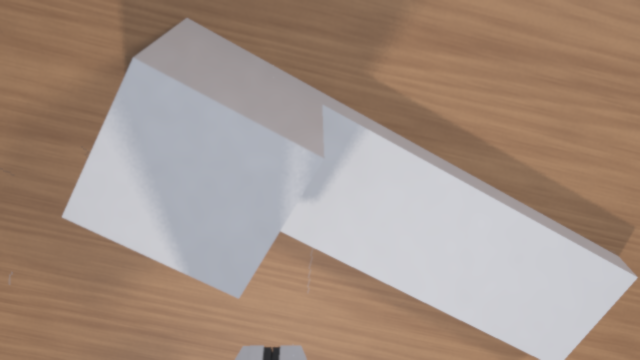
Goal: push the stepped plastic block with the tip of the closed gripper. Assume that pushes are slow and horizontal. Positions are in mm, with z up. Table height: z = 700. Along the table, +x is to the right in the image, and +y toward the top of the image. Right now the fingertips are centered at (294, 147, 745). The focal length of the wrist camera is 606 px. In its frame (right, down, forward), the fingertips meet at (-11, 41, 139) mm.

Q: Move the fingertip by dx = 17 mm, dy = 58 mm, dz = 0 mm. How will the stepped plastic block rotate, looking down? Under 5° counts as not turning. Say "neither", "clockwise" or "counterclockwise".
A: neither
